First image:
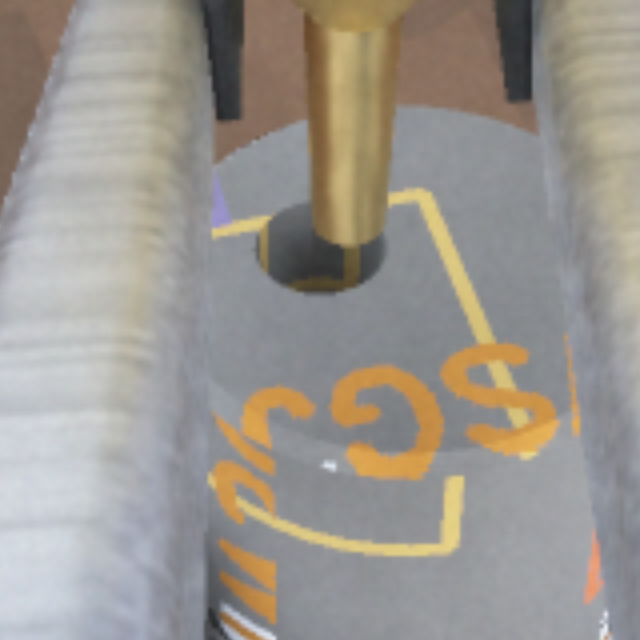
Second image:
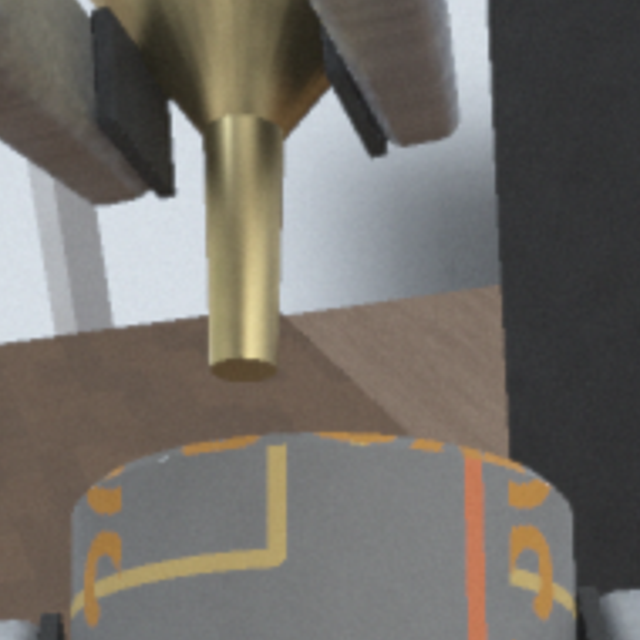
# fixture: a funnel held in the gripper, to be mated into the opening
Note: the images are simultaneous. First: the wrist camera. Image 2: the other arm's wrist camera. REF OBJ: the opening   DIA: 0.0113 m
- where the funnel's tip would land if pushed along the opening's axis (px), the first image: [346, 318]
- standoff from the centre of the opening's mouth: 11.4 mm
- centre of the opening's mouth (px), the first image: [320, 246]
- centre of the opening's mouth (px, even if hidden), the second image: [253, 523]
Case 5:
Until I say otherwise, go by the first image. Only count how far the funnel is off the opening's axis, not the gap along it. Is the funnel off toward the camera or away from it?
toward
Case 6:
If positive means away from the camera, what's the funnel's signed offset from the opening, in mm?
-8.3 mm
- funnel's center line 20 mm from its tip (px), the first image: [353, 24]
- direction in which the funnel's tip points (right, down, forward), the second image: [0.02, 0.98, -0.17]
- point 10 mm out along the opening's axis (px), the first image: [321, 160]
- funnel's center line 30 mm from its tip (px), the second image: [243, 56]
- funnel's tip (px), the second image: [243, 370]
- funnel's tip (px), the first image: [348, 219]
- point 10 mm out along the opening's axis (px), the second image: [253, 419]
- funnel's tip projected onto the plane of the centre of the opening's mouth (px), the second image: [243, 495]
